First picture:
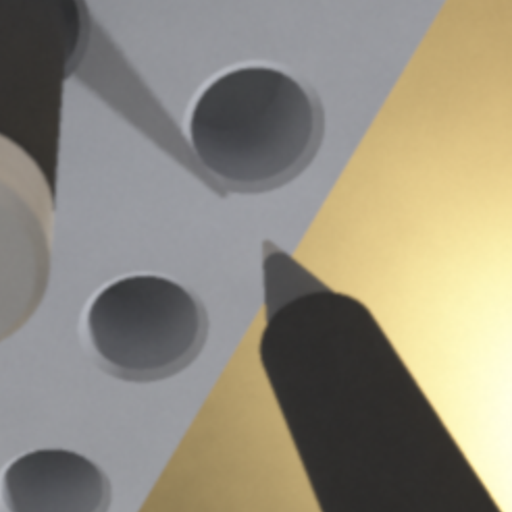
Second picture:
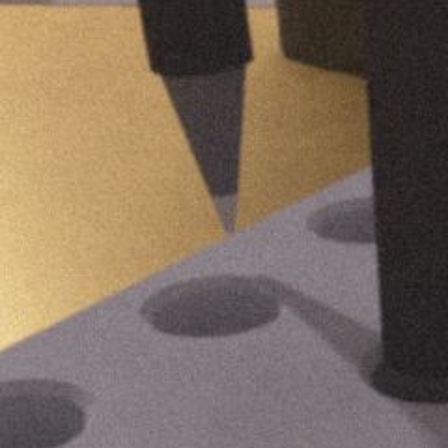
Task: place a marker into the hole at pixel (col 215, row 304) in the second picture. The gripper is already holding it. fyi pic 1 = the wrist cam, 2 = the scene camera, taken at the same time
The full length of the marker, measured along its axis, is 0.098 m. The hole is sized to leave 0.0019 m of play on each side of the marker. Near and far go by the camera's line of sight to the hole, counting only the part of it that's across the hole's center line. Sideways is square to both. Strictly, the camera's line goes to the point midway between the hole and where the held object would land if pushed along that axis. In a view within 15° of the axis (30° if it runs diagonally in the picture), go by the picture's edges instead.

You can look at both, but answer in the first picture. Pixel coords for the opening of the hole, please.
[253, 129]
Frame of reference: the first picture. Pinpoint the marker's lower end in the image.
[266, 243]
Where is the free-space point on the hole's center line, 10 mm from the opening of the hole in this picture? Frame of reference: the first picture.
[266, 153]
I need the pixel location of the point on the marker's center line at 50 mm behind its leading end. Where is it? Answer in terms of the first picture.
[382, 464]
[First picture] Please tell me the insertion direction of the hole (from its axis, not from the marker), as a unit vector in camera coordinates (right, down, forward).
[-0.03, -0.37, 0.93]
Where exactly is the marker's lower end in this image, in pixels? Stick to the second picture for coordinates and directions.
[230, 232]
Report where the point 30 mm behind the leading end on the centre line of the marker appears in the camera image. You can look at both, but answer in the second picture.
[199, 47]
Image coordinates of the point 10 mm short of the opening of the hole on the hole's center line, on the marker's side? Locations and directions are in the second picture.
[208, 243]
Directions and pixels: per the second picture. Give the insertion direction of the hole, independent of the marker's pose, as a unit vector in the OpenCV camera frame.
[0.02, 0.87, 0.49]
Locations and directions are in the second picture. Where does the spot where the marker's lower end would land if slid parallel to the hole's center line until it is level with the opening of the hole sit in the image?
[233, 257]
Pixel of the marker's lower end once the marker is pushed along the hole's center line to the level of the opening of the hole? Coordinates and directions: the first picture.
[261, 231]
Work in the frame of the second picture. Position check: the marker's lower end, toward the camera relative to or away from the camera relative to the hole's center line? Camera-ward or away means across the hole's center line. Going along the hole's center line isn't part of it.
away
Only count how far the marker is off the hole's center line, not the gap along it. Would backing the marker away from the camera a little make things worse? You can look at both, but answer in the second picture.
Yes
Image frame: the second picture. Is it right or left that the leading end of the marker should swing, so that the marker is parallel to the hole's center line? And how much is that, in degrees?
left, 2.6°
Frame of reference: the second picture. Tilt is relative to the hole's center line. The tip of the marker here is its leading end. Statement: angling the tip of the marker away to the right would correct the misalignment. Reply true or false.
false
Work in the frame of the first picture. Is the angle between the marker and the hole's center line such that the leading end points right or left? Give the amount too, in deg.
left, 2.5°
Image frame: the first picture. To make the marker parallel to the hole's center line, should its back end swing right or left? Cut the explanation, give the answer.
left
